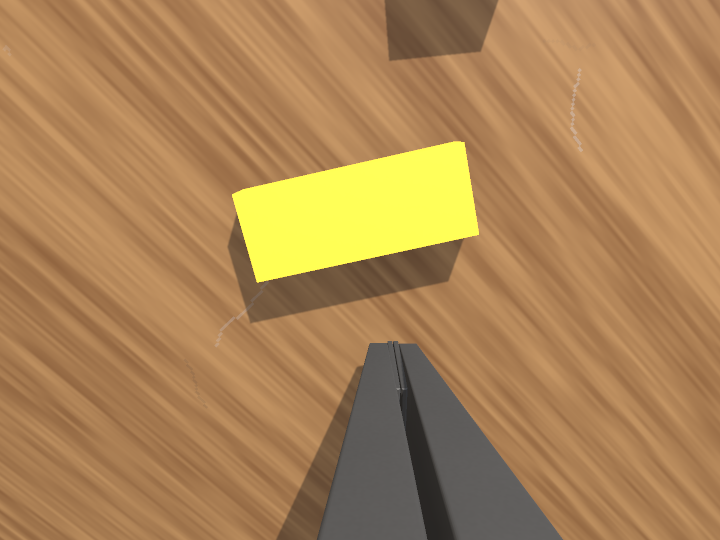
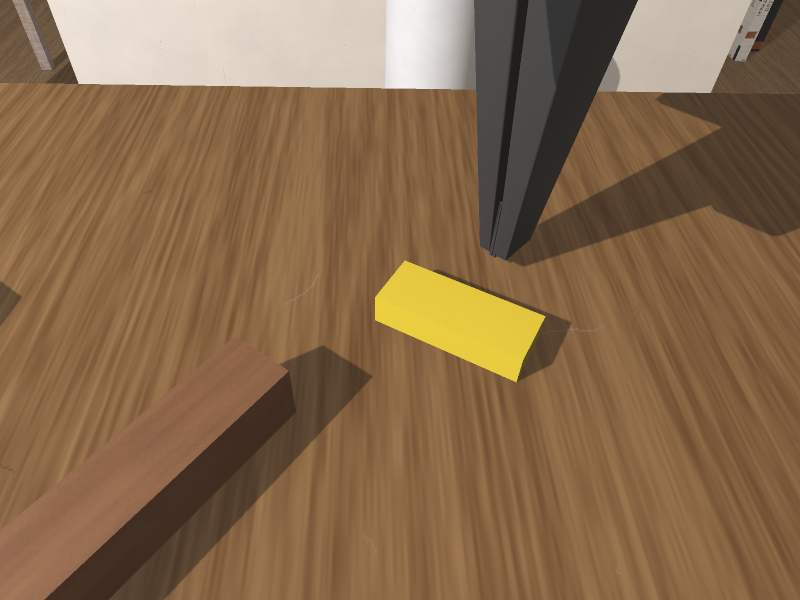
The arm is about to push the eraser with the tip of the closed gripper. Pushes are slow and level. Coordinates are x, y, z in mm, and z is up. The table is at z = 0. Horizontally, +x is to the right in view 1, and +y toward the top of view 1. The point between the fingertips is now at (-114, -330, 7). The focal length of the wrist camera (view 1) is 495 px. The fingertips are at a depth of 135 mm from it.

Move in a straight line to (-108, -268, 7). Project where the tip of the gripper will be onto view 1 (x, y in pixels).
(421, 131)

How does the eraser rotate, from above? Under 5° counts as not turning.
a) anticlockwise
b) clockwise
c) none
a
